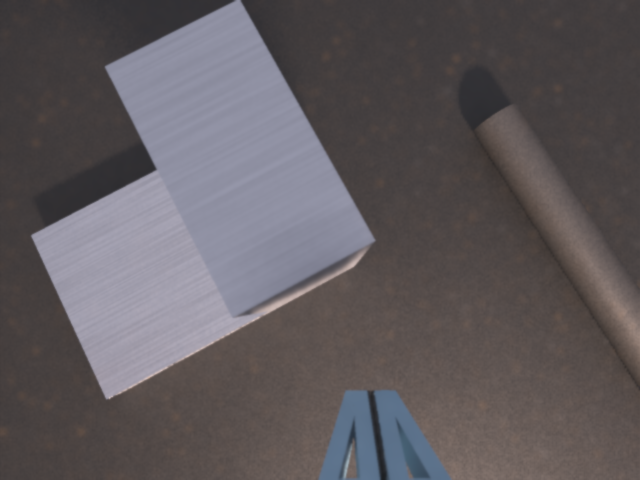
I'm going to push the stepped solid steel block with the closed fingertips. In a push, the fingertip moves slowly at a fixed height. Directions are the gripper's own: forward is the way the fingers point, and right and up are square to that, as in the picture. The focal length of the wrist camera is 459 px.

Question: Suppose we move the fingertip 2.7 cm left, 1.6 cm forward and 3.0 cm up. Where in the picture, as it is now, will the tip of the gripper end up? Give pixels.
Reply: (254, 252)

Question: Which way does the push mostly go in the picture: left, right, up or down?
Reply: up

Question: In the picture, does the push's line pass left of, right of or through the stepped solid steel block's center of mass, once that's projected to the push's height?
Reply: Through it

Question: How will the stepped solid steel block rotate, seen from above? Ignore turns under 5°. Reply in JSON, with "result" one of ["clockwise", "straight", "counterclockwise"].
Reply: {"result": "straight"}

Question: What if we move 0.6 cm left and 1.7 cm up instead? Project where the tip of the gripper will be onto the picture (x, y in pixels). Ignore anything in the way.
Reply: (345, 337)

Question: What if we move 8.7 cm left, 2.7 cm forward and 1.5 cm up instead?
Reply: (48, 290)
